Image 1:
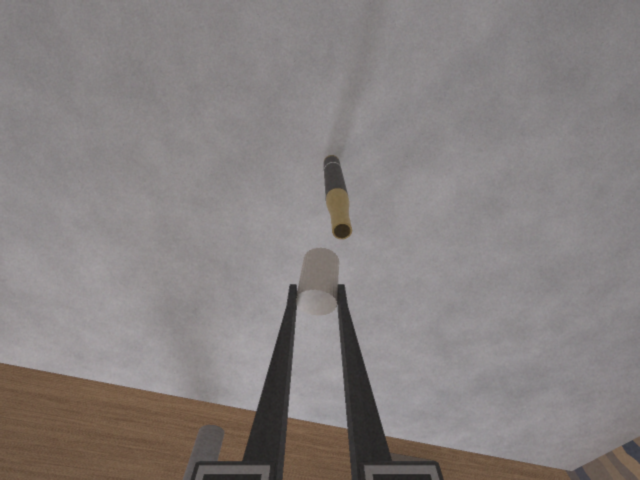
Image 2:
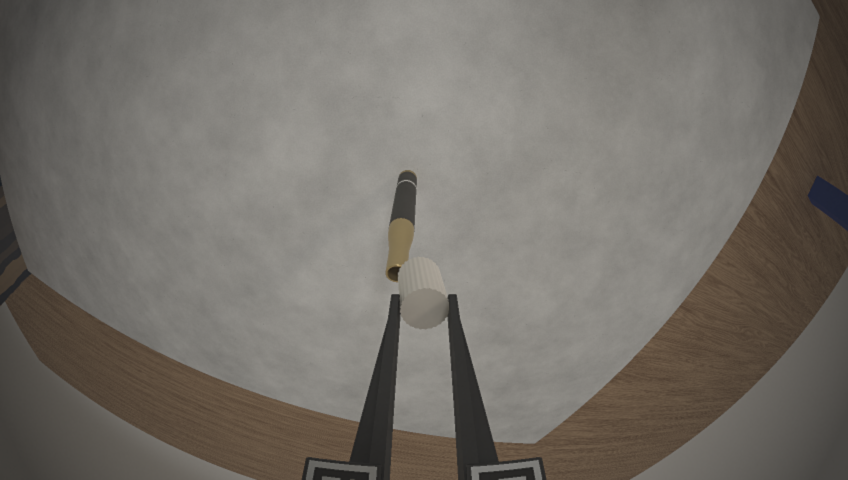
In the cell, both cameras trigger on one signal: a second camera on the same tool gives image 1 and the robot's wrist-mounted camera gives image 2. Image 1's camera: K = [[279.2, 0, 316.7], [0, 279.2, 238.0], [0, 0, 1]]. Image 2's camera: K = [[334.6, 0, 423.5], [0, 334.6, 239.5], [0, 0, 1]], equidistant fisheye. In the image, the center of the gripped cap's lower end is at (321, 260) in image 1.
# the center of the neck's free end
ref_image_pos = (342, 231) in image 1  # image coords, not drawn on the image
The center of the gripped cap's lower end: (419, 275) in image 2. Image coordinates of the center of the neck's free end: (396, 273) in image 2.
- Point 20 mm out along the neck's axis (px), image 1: (345, 253)
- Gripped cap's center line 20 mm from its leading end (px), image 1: (317, 294)
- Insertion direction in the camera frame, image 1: [0.00, -0.51, 0.86]
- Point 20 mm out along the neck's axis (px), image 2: (393, 303)
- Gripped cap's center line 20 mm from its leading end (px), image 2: (423, 302)
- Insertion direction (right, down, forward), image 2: [0.00, -0.52, 0.85]
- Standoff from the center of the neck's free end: 12.9 mm
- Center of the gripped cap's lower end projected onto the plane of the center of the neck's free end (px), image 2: (419, 257)
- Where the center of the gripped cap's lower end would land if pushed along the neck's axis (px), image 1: (320, 246)
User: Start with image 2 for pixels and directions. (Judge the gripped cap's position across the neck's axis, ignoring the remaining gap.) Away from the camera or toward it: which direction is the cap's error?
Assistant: Toward the camera.
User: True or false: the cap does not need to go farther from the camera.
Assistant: False
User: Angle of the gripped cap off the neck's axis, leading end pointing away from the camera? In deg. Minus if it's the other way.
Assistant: 10
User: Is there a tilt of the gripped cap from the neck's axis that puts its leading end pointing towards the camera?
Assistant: No
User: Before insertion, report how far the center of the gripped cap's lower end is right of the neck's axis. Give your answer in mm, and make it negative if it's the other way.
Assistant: 9.6
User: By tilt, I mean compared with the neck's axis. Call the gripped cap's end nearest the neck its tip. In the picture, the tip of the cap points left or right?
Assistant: left
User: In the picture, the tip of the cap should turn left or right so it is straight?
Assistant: right
